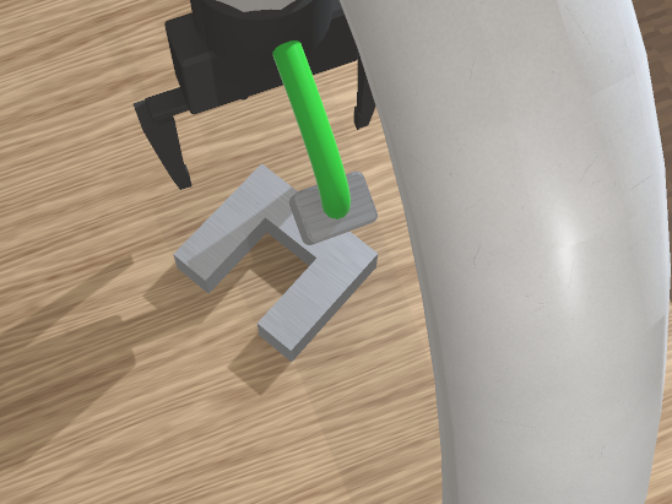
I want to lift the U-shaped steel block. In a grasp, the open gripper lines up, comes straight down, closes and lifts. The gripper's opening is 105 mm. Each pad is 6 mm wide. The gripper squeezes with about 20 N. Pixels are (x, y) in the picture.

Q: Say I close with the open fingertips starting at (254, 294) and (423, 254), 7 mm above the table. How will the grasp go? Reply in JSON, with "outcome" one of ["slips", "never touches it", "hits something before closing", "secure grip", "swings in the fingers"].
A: {"outcome": "secure grip"}
